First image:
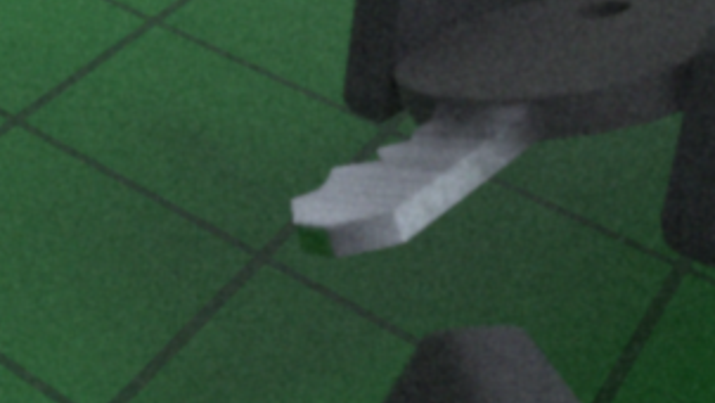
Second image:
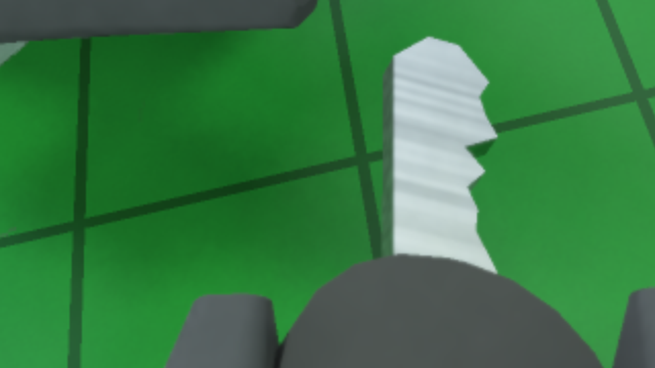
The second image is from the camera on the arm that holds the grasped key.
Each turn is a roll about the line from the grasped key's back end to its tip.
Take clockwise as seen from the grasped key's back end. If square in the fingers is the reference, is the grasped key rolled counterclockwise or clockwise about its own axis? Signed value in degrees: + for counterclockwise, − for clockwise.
-23
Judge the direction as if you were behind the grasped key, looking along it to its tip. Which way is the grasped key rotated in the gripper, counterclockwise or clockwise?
clockwise
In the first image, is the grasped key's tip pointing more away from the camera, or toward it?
toward
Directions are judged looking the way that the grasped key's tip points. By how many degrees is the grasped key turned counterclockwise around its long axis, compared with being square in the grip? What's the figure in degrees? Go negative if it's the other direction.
-23
